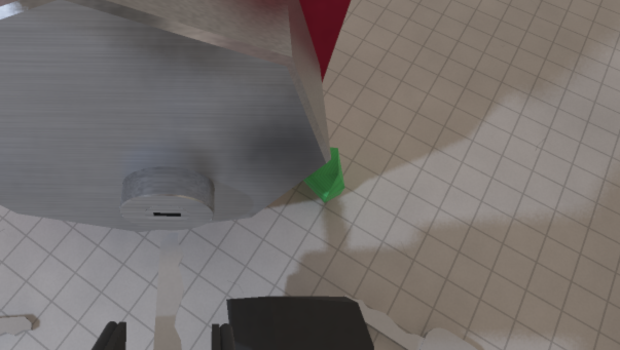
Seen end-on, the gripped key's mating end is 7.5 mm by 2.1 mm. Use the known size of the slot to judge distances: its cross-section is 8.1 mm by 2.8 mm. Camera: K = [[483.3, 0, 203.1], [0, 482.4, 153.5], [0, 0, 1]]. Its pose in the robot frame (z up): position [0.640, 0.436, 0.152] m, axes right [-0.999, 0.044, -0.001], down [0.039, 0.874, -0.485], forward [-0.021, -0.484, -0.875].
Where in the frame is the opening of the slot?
(167, 214)

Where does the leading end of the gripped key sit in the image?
(174, 233)

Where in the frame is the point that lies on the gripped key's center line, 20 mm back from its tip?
(170, 306)

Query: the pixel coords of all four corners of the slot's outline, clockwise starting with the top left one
(153, 212), (180, 212), (181, 216), (154, 215)

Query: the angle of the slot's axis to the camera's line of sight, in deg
68

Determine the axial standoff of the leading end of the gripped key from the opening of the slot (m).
0.0074

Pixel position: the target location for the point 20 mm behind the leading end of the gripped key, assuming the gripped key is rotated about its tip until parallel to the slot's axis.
(170, 306)

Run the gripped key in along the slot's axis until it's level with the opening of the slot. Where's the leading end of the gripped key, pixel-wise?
(175, 209)

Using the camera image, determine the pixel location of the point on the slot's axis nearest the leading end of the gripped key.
(165, 238)

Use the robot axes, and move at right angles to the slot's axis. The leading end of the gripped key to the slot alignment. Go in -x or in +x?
+x

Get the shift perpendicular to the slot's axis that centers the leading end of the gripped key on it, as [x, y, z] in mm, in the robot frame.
[2.7, -0.2, -3.9]

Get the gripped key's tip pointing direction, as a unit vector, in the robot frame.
[-0.06, -1.00, 0.00]

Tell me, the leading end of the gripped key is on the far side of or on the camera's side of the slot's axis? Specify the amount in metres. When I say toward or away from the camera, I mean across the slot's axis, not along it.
0.0041 m to the camera's side

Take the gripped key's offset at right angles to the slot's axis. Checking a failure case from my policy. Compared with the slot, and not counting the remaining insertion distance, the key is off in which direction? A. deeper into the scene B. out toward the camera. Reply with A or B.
B

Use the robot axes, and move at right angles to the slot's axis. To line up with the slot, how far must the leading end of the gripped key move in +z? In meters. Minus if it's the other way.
-0.0039
